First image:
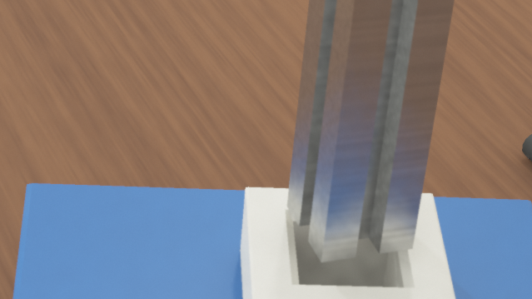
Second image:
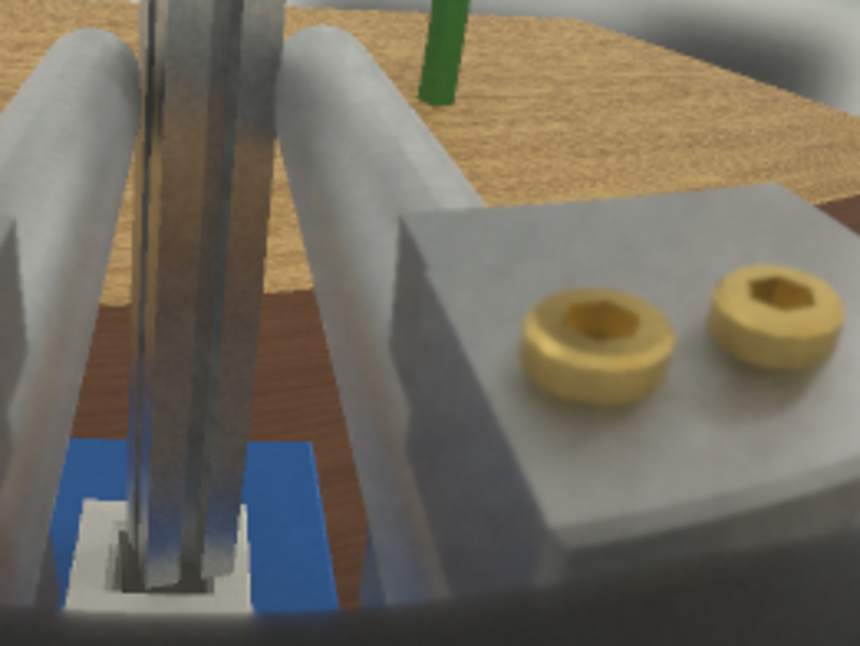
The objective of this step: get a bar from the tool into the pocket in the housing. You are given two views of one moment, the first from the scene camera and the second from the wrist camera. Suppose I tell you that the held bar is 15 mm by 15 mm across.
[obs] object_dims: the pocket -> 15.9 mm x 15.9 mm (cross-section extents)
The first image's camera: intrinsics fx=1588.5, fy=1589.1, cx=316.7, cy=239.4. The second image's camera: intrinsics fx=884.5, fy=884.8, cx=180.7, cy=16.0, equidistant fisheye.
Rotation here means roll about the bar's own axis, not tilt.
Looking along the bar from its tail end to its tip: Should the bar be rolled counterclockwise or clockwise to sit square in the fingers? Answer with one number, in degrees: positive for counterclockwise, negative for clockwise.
-17
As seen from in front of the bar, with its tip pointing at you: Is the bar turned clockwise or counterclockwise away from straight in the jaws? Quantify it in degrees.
17° clockwise
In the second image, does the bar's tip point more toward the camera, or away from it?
Away
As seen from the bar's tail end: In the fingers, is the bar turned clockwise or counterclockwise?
Counterclockwise
